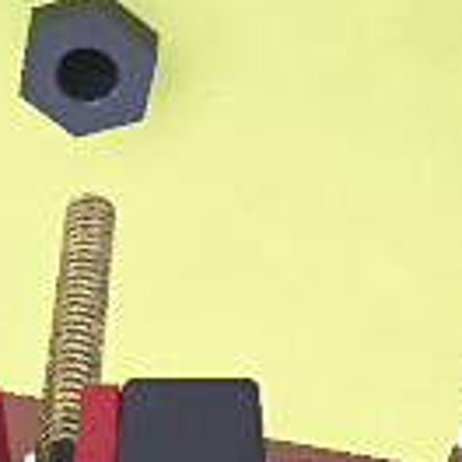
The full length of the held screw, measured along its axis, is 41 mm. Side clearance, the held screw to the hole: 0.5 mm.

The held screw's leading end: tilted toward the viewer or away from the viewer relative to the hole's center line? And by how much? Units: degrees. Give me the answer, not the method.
0°
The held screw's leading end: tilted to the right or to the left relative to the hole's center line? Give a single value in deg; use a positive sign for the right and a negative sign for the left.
0
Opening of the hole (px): (87, 76)
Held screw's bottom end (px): (90, 212)
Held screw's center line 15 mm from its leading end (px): (77, 338)
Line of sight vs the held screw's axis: 36°
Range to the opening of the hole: 16.8 cm
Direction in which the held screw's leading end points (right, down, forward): [-0.01, -0.72, 0.69]
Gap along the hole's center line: 19 mm
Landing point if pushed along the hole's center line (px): (106, 78)
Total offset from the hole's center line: 2 mm
